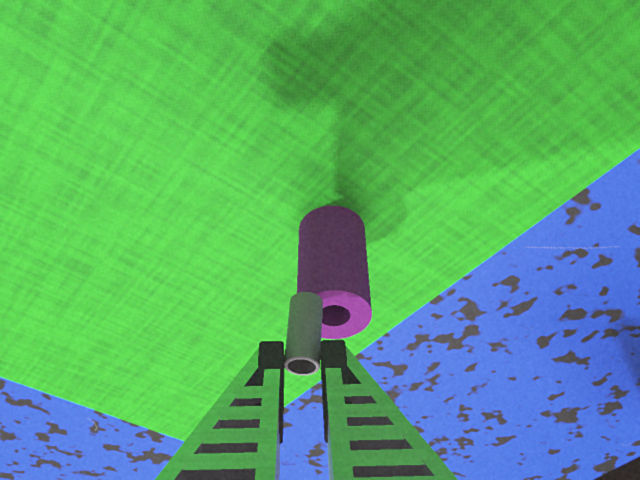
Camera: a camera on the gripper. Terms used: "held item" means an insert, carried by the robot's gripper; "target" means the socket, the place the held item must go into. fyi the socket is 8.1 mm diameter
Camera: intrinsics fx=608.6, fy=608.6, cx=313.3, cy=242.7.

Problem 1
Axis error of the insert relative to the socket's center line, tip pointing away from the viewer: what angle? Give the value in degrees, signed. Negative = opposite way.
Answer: -4
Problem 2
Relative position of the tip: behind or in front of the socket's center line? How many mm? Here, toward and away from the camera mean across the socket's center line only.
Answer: 9 mm in front
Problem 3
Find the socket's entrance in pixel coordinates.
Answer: (334, 315)
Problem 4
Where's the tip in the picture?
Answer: (306, 302)
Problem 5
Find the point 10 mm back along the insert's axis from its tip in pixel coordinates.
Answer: (303, 338)
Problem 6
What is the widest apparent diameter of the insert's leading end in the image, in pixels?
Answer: 33
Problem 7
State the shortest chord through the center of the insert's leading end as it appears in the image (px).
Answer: 20
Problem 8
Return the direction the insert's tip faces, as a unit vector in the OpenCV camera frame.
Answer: [0.05, -0.74, 0.67]
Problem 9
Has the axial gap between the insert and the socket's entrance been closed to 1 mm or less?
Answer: No
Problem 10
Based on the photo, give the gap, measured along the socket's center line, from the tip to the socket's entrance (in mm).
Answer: 3
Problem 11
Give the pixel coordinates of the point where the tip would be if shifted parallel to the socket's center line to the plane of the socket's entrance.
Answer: (306, 292)
